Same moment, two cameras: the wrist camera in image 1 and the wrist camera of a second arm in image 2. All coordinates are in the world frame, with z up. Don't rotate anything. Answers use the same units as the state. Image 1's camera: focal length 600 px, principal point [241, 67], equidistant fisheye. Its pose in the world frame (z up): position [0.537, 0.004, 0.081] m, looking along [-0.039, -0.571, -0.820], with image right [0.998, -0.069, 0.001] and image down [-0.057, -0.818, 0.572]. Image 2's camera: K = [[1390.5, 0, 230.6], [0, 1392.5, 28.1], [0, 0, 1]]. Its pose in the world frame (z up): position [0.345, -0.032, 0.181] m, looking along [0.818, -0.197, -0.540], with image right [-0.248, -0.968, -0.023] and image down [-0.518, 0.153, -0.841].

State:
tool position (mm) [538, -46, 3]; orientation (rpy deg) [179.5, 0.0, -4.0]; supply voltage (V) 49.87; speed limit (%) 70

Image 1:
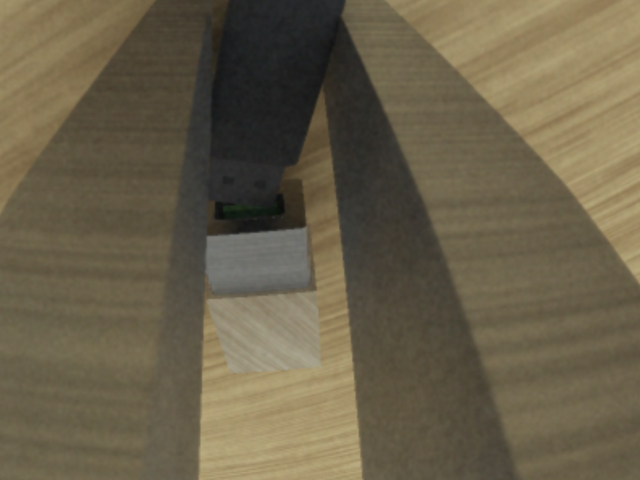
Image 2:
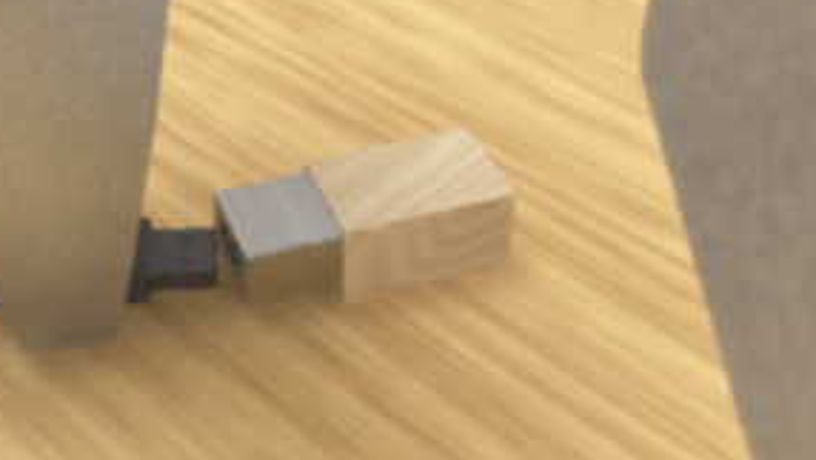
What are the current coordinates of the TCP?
[538, -46, 3]

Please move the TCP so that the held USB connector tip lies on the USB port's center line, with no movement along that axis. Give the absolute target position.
[540, -46, 3]
